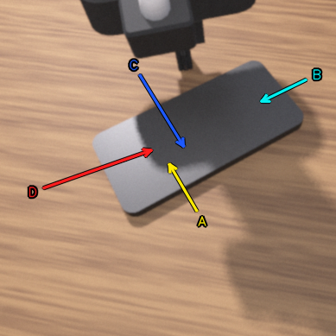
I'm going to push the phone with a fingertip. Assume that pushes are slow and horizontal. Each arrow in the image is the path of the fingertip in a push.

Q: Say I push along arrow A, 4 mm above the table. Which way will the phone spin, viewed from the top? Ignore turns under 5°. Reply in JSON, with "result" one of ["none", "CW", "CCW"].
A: {"result": "CW"}
